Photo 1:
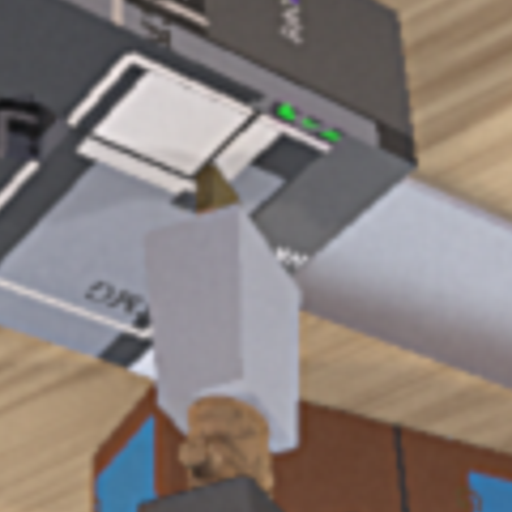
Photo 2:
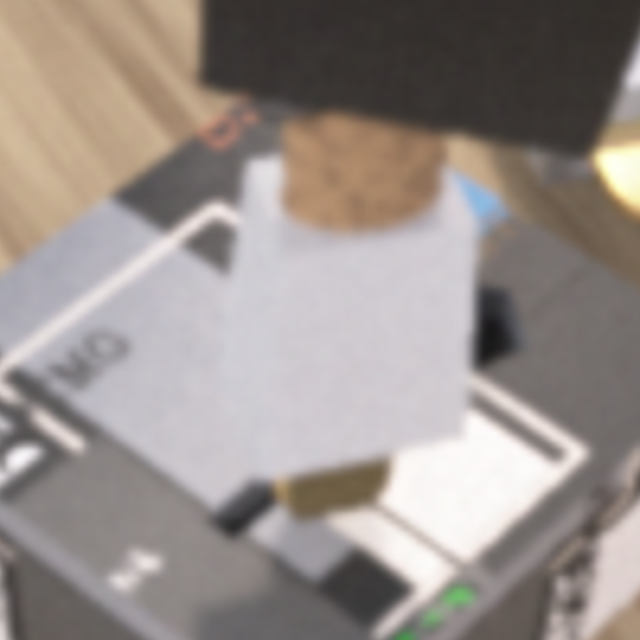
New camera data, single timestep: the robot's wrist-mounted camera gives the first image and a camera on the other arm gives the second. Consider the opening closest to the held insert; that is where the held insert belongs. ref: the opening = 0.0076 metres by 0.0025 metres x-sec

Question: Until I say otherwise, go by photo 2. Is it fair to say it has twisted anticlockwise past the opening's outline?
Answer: No
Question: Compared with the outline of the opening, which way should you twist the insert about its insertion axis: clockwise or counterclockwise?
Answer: Twist it counterclockwise.
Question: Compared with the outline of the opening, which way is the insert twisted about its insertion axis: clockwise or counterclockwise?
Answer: It's twisted clockwise.
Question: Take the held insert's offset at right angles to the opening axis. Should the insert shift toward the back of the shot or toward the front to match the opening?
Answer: Toward the back
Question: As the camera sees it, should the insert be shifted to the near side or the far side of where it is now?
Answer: the far side
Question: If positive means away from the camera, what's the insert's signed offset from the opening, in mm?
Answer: -1.1 mm
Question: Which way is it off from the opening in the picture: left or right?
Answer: Right
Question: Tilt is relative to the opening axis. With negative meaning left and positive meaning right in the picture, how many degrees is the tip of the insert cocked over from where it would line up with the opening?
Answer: -2°
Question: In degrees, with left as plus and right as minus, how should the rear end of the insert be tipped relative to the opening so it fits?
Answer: +2°
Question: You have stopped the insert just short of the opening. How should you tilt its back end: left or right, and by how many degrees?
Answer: Left, 2°
